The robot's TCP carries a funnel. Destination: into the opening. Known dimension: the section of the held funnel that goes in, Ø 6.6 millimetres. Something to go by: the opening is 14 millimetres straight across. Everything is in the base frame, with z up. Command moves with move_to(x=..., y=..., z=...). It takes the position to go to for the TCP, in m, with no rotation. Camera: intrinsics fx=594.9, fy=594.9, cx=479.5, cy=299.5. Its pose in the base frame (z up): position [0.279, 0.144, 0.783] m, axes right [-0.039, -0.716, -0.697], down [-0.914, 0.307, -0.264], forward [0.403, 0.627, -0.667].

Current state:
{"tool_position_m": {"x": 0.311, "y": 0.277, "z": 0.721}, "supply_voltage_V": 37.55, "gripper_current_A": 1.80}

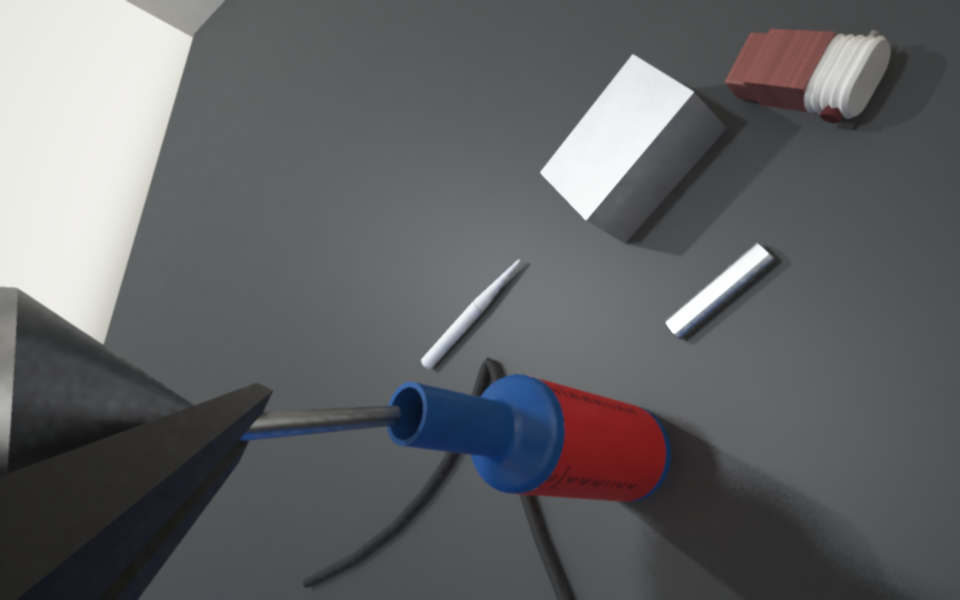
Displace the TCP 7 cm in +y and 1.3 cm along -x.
move_to(x=0.298, y=0.347, z=0.721)
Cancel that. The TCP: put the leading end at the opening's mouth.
move_to(x=0.311, y=0.274, z=0.720)
